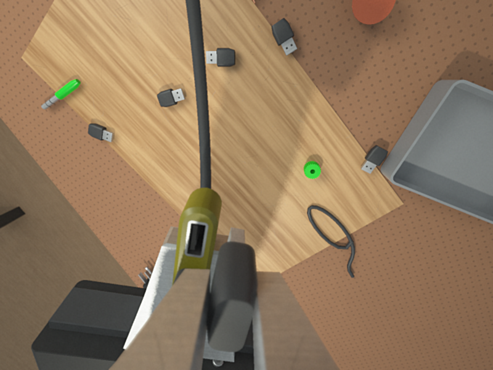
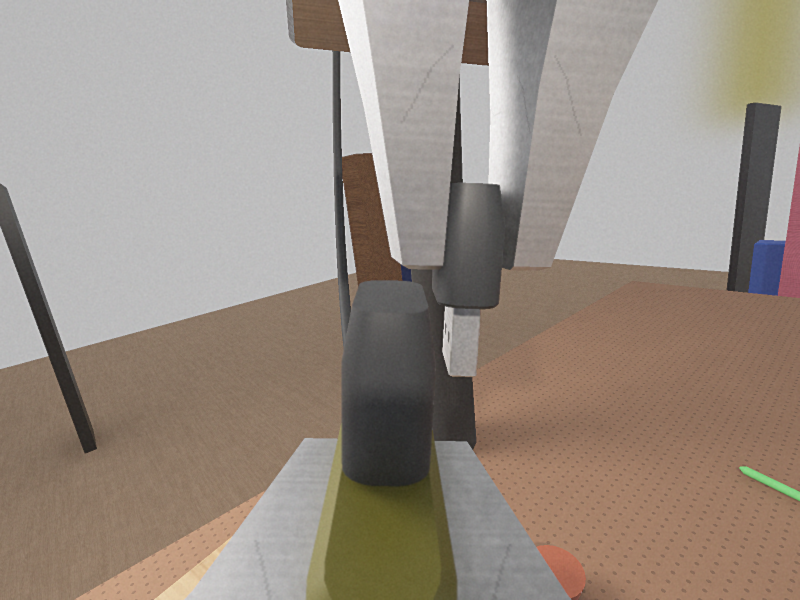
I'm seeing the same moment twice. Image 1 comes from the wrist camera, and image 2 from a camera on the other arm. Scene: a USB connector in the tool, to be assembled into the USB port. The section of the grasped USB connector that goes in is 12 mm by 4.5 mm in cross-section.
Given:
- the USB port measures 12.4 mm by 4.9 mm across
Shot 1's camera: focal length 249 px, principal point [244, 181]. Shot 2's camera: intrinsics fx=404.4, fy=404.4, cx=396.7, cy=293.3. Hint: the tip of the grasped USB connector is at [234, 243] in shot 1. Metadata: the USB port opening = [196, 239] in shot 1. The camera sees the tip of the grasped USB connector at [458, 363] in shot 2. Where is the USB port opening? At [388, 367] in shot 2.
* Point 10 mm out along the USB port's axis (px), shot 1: [189, 260]
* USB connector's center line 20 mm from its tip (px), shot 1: [231, 289]
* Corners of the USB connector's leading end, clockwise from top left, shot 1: [231, 226], [244, 229], [236, 260], [223, 257]
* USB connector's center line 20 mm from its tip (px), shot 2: [465, 251]
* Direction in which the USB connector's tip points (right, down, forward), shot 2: [-0.03, 0.98, 0.19]
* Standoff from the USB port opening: 0 mm
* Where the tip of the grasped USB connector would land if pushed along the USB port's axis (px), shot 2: [457, 366]
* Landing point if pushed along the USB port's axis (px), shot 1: [234, 243]
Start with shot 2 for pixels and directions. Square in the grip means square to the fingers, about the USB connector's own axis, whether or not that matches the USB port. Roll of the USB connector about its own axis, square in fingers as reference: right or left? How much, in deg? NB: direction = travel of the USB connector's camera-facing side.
9.8 degrees left
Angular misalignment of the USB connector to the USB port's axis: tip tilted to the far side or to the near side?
Near side
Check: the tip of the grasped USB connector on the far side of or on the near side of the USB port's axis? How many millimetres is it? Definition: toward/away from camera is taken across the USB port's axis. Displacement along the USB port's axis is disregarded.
2 mm to the far side
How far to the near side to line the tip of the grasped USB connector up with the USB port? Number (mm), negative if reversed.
2
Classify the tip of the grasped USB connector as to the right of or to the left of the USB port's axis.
Right
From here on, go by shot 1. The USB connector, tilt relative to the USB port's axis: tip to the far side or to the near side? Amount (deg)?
3.4 degrees to the far side
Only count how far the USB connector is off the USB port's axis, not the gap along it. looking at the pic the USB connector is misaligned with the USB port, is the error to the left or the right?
to the right
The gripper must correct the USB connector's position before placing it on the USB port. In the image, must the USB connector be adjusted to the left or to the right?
To the left
